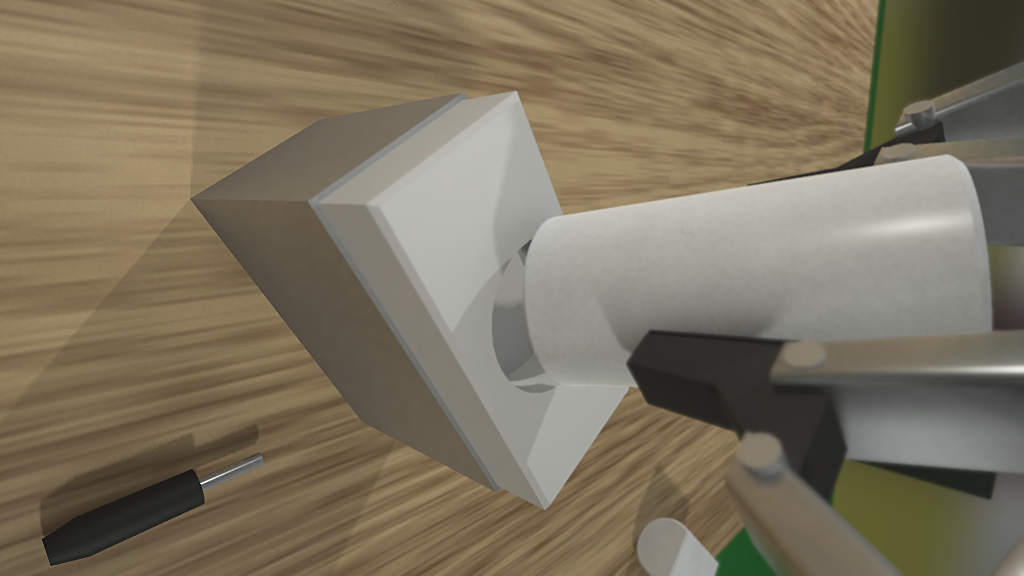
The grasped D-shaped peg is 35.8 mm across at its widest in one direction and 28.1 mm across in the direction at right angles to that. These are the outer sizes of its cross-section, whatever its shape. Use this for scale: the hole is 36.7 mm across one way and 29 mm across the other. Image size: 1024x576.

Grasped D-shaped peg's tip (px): (561, 300)
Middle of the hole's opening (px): (549, 313)
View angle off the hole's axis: 51 degrees
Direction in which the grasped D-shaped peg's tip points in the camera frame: [-0.85, 0.07, 0.52]
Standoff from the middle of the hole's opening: 5.7 mm
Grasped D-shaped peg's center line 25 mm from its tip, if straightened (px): (667, 318)
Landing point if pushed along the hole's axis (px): (541, 297)
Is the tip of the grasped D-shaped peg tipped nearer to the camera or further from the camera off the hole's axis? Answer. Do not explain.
Nearer
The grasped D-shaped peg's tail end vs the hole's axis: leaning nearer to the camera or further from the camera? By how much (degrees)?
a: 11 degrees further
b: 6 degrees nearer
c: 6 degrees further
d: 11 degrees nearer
a
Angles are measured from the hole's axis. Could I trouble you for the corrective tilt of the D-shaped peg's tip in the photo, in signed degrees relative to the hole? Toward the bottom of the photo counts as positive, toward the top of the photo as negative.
-13°
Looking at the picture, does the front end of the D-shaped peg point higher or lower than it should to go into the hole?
lower
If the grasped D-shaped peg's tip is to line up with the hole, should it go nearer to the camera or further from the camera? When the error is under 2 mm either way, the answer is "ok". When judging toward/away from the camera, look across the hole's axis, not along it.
Further
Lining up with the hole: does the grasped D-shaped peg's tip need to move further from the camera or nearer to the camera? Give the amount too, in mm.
4.0 mm further
